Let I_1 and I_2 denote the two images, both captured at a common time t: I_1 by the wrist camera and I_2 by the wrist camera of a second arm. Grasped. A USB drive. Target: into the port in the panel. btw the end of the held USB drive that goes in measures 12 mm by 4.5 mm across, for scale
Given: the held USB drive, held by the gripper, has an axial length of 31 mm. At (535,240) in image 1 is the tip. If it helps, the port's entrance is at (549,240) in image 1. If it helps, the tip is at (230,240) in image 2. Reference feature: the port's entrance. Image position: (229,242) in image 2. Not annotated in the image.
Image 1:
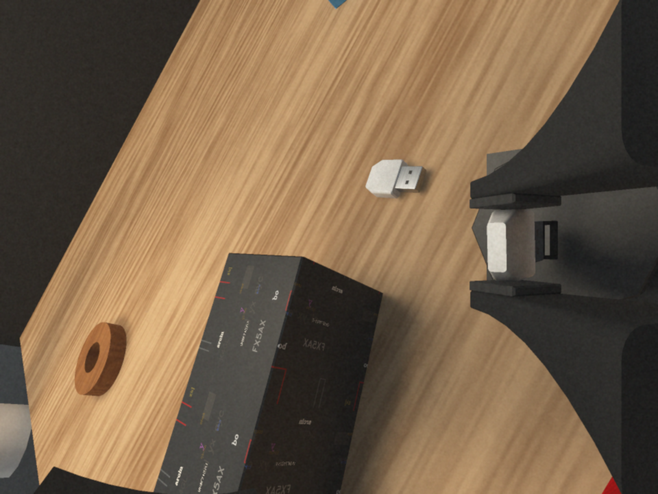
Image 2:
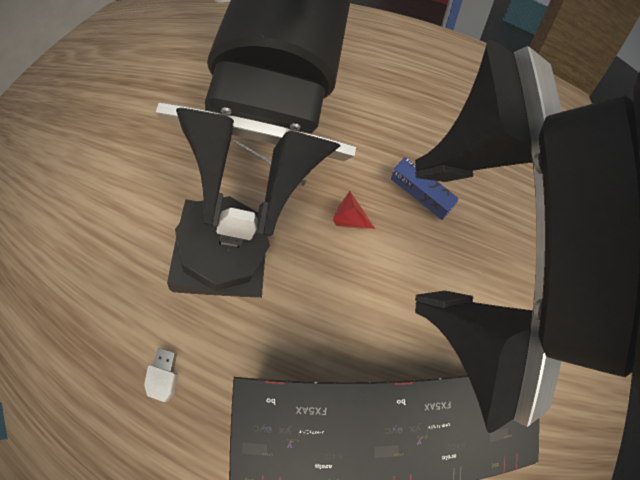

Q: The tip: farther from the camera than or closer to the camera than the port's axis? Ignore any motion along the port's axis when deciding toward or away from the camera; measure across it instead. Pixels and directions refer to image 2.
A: Closer

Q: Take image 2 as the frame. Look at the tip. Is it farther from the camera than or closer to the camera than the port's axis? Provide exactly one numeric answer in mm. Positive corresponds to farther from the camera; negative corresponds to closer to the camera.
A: -1.9

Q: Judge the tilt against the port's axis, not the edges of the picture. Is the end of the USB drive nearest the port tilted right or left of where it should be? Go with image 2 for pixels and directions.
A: left

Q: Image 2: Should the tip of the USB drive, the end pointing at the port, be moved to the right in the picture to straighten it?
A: Yes
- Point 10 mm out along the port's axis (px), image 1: (539,239)
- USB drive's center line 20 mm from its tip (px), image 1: (512,244)
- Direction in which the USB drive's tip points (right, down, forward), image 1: [0.67, -0.06, 0.74]
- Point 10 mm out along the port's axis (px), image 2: (231,235)
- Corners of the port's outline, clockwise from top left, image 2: (219,237), (240,240), (239,248), (218,244)
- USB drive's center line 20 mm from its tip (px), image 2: (237,224)
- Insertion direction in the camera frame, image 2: [-0.35, 0.41, 0.84]
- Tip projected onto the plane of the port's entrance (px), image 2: (229,245)
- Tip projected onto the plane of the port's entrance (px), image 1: (543,240)
